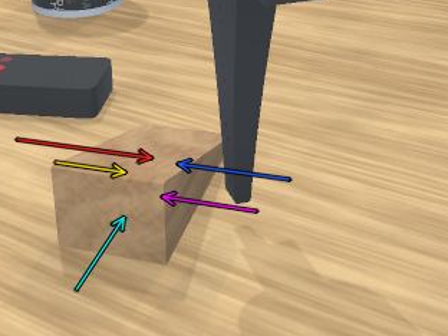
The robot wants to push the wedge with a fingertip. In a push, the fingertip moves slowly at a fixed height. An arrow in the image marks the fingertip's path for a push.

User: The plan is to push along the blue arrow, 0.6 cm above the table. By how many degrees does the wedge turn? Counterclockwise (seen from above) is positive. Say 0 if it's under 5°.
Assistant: 20
